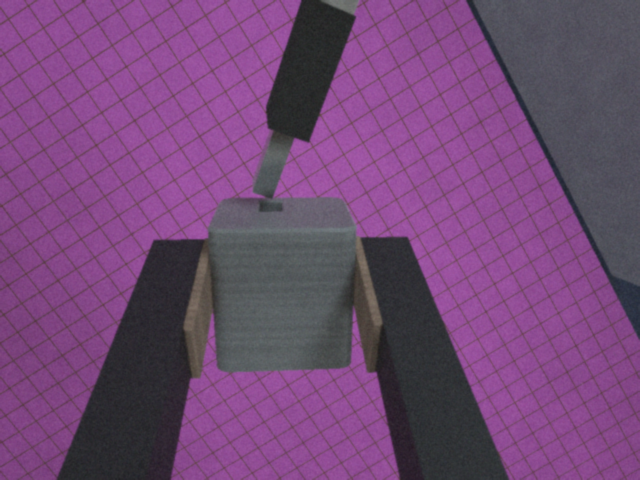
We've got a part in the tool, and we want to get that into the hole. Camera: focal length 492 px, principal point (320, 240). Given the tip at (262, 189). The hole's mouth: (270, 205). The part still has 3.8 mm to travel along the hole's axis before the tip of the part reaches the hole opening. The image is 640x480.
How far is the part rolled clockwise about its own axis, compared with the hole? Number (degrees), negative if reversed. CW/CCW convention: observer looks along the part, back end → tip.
-3
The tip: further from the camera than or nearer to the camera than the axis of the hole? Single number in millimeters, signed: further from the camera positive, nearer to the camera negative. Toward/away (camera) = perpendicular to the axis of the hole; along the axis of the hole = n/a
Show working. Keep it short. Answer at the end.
Tip at (262, 189), hole at (270, 205)
Gap along the axis ≈ 3.8 mm
Pushed straight in, it lands at (262, 202)
Its miss has a component of 3.3 px further from the camera
Scale that way ≈ 0.92 px/mm
Offset = 3.3 / 0.92 = 3.6 mm
Final answer: 3.6
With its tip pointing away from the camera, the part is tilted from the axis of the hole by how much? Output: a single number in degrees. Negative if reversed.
6
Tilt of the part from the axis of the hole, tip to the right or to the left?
left
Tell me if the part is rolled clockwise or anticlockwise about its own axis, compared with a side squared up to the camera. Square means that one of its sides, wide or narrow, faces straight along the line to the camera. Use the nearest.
anticlockwise
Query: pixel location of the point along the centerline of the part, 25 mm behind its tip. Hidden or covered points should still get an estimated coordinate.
(291, 106)
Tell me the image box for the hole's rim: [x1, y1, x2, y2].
[258, 200, 282, 211]
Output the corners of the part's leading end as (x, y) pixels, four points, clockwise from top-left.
(252, 181), (271, 187), (271, 198), (252, 192)
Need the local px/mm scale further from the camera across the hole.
0.9
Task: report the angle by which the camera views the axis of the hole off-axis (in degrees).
75
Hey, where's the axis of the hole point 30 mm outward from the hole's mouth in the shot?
(268, 95)
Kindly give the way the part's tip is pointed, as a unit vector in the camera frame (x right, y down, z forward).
[-0.36, 0.86, 0.37]
